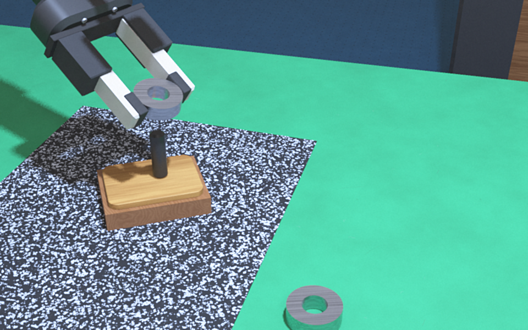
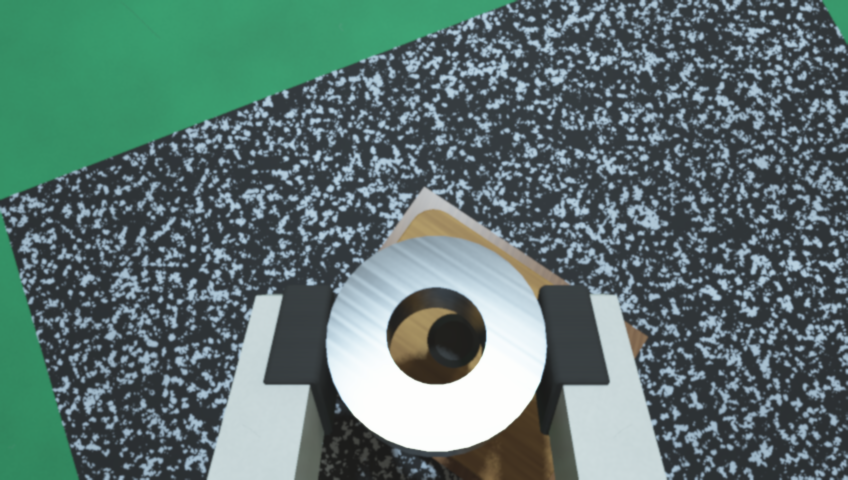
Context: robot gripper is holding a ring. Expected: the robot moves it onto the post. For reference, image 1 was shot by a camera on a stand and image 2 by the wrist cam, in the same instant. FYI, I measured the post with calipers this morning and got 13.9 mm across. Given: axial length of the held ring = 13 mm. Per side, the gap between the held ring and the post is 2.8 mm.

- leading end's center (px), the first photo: (156, 104)
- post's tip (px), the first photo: (156, 132)
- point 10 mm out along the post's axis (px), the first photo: (156, 122)
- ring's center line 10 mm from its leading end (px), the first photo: (158, 95)
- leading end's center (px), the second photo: (435, 351)
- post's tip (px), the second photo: (454, 340)
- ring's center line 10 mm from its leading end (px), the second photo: (436, 339)
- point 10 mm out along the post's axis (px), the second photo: (455, 340)
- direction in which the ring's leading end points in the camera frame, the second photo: [0.00, 0.43, 0.90]
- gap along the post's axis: 24 mm
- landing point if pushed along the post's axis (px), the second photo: (435, 350)
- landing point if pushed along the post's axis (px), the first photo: (158, 129)
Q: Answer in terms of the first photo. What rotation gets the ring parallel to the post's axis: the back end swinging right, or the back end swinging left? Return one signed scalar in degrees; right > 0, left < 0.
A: -10
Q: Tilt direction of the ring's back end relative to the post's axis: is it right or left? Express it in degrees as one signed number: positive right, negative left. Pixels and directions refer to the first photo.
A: 10
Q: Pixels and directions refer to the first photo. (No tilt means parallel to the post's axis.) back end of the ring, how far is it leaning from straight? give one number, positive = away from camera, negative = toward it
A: -12°
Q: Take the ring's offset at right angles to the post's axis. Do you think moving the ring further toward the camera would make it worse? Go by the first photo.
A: No
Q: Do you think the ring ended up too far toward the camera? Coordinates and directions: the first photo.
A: No
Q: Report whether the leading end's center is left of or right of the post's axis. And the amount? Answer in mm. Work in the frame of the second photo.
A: left, 5 mm
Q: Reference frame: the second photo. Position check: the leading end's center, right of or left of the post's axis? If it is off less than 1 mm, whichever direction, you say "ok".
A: left
